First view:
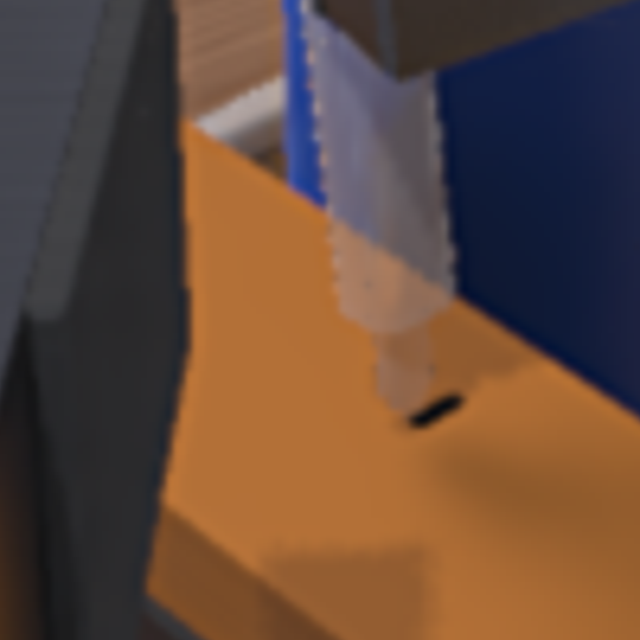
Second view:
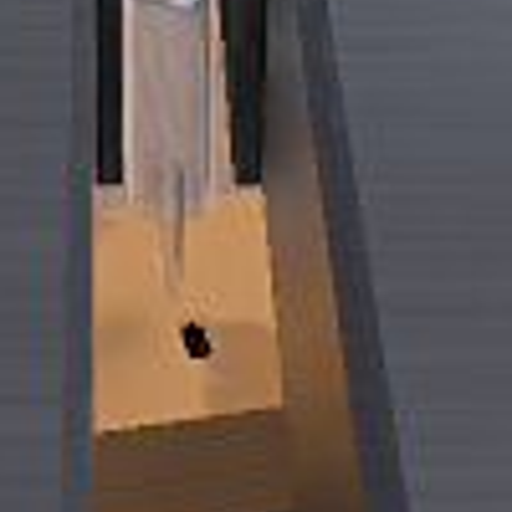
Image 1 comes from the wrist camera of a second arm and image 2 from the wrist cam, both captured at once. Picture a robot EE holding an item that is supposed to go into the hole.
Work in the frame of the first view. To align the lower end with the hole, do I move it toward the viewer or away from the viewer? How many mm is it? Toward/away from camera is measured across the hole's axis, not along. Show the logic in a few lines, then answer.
The first view: lower end at (409, 411), hole at (437, 410)
The second view: lower end at (170, 293), hole at (195, 341)
Let g be the gap along the axis, d the offset away from the first view's camera, and s the offset to the right in the first view
s ≈ -1.8 mm
In the first view it looks 0.1 mm out along the axis: 0.78 g + 0.62 d = 0.1
In the second view it looks -2.0 mm across the axis (right is positive): 0.93 d - 0.38 s = -2.0
Solving: g = 2.4 mm, d = -2.9 mm
So: away, 2.9 mm
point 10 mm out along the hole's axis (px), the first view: (423, 289)
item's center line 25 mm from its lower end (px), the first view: (372, 91)
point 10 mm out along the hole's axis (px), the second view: (195, 234)
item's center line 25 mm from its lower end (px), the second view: (167, 16)
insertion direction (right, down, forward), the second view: [0.02, 0.91, 0.42]
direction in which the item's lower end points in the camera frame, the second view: [0.02, 0.91, 0.42]
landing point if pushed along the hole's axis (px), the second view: (170, 318)
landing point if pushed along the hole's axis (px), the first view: (413, 441)
